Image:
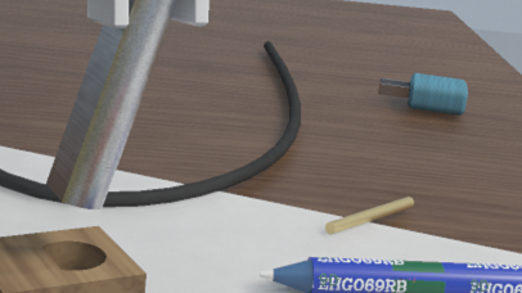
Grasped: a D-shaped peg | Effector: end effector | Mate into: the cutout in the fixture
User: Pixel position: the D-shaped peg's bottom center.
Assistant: [70, 196]
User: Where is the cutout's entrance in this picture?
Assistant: [71, 255]
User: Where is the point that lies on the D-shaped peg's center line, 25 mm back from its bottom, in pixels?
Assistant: [102, 109]
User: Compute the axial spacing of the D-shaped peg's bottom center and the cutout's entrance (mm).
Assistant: 17.9
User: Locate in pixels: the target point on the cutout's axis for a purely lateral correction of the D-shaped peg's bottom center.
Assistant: [74, 194]
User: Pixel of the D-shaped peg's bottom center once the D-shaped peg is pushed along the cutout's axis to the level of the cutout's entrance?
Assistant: [67, 257]
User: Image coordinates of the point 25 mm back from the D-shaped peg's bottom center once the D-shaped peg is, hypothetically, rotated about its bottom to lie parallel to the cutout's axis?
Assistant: [76, 107]
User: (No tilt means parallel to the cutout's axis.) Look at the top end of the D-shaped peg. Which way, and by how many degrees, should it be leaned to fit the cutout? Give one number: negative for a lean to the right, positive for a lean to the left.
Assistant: +16°
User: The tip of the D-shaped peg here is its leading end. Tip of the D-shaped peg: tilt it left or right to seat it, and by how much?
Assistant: Right by 16°
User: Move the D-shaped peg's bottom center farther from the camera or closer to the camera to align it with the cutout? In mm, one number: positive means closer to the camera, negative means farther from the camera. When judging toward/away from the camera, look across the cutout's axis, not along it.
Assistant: -1.1
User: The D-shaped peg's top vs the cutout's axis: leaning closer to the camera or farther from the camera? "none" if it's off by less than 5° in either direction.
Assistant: farther
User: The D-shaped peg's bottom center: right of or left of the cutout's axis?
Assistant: left
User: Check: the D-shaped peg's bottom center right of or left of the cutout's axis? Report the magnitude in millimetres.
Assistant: 1.0 mm left
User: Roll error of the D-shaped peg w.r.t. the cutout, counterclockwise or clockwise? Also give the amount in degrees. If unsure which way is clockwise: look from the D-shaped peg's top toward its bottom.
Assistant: 3° clockwise
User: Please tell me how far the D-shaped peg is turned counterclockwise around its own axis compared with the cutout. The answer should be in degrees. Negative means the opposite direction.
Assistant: -3
